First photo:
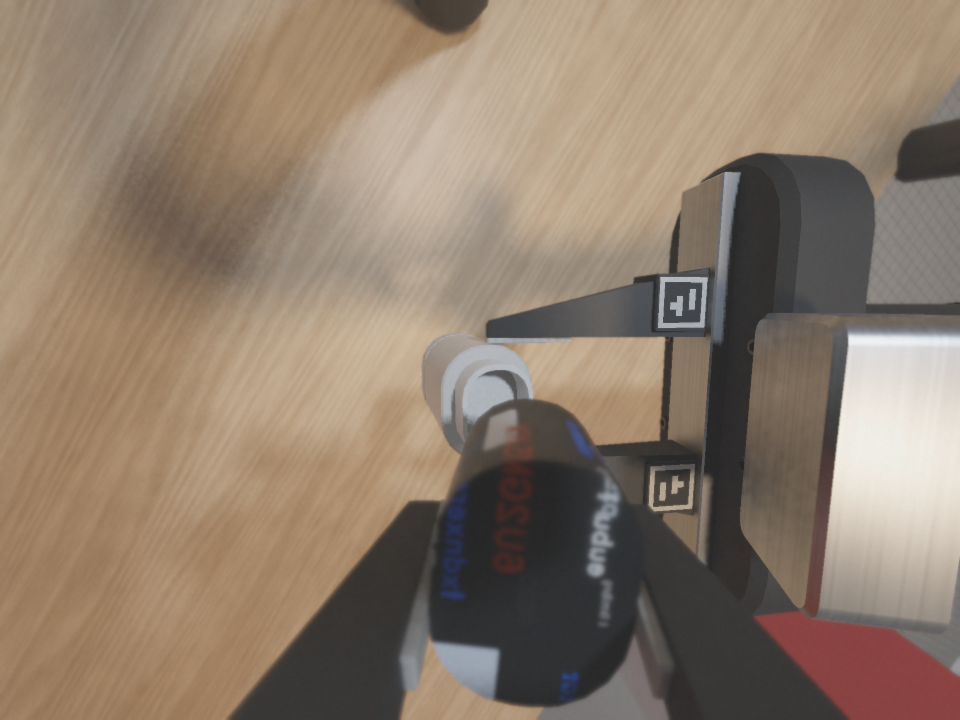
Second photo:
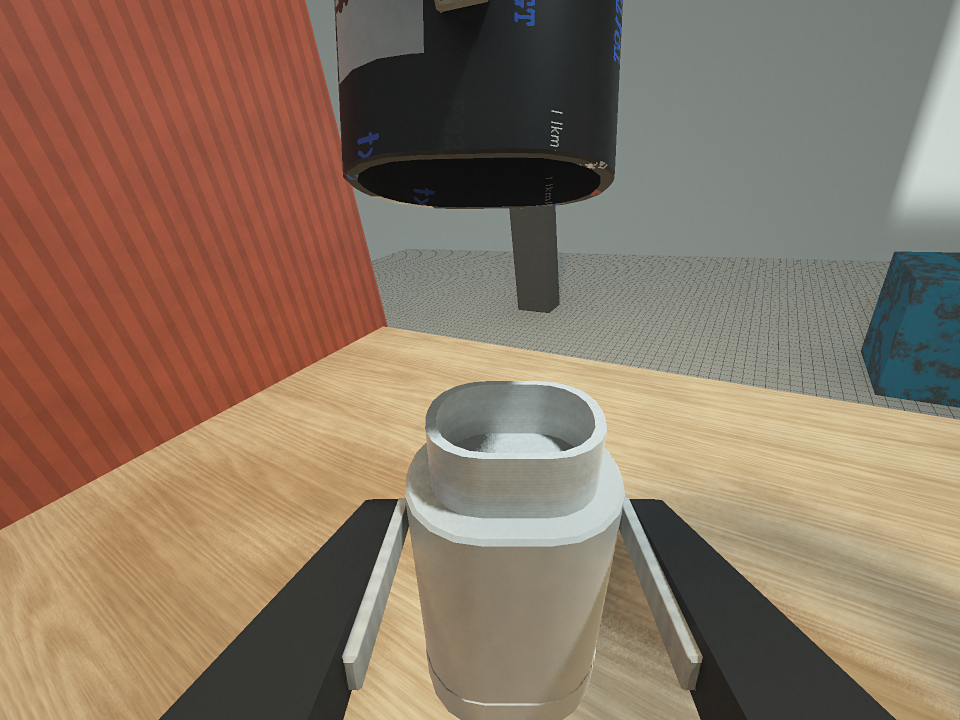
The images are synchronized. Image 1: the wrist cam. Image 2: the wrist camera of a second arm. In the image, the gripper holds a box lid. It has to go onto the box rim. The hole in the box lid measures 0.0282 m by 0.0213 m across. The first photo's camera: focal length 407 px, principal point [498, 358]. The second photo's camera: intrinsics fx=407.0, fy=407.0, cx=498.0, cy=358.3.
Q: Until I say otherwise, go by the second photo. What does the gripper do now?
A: Tilt the box lid's rear end 18.5 deg toward the camera, pivoting on its leading end. Roll it 5.2 deg counterclockwise, as seen from its rear end. Move the box lid 4.7 mm right and 3.6 mm toward the camera. Then slide it straight on.
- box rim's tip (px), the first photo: [498, 412]
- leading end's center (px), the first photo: [525, 477]
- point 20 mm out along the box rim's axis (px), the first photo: [524, 435]
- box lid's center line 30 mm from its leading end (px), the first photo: [533, 582]
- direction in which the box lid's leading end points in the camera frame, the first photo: [0.04, -0.12, 0.99]
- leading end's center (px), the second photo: [480, 187]
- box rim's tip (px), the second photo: [515, 414]
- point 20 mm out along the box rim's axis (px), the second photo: [518, 282]
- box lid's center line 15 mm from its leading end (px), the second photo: [480, 50]
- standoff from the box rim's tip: 30.6 mm
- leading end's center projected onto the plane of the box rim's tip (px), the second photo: [484, 400]
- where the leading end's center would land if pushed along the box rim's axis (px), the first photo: [485, 431]
